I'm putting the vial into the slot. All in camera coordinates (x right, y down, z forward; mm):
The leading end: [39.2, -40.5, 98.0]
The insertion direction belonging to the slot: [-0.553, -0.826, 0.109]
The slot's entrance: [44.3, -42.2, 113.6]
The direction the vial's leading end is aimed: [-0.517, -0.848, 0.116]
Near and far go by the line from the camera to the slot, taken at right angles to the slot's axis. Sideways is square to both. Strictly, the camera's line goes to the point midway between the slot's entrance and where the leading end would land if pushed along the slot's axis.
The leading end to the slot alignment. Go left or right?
Left
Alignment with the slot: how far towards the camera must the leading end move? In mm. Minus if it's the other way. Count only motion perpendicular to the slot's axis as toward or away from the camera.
-16.1
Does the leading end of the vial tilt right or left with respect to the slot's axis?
Right
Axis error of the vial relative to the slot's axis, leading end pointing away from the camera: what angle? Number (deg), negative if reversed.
2
